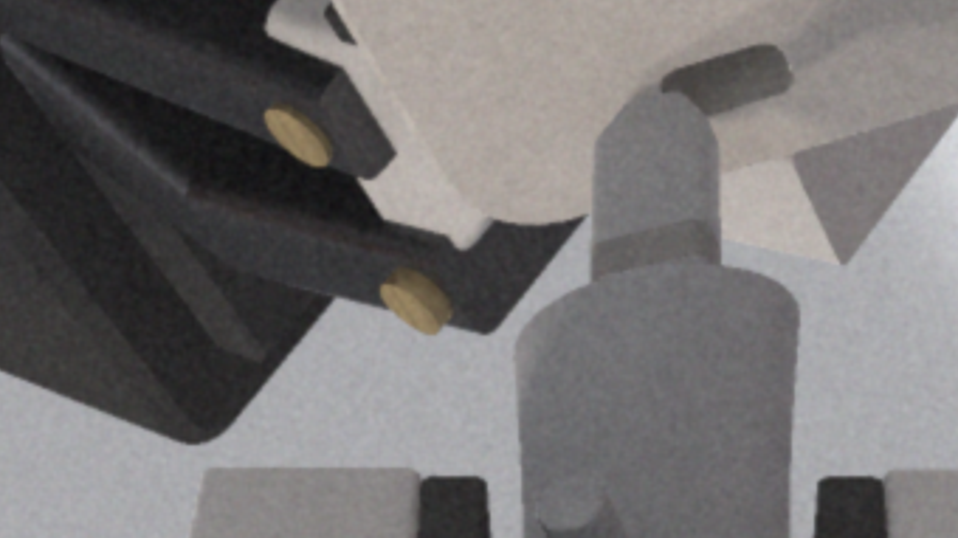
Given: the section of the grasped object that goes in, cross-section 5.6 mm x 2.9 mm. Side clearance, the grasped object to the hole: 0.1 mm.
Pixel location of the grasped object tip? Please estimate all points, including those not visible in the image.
(656, 109)
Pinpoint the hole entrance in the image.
(727, 83)
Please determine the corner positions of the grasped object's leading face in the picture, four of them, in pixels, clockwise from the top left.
(620, 104), (681, 88), (692, 113), (631, 129)
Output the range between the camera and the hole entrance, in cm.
13.3 cm
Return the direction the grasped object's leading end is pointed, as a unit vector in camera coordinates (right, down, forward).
[0.00, -0.81, 0.59]
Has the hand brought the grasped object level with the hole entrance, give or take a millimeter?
yes
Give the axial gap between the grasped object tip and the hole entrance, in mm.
0.2 mm
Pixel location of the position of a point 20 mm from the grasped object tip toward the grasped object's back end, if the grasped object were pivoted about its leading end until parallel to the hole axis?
(656, 426)
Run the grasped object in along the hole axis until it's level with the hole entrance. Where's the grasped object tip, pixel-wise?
(656, 106)
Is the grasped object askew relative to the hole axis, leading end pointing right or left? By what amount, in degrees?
right, 0.1°
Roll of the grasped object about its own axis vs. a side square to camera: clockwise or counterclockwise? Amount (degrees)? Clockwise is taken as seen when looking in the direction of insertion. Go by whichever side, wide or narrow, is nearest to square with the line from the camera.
counterclockwise, 18.5°
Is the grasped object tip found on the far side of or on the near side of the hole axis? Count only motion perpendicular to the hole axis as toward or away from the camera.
far side
